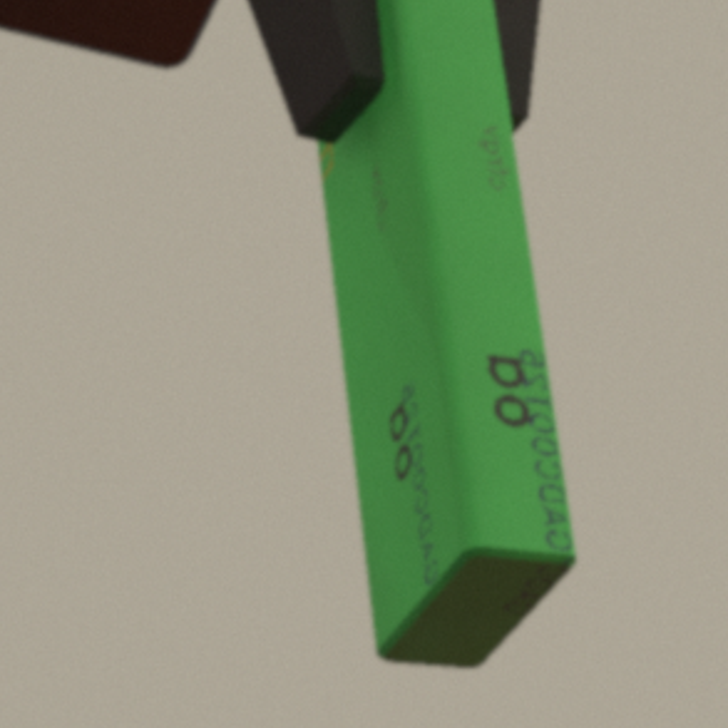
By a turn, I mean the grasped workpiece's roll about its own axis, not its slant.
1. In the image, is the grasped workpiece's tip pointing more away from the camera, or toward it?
Toward
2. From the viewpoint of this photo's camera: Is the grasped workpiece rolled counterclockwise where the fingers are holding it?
Yes
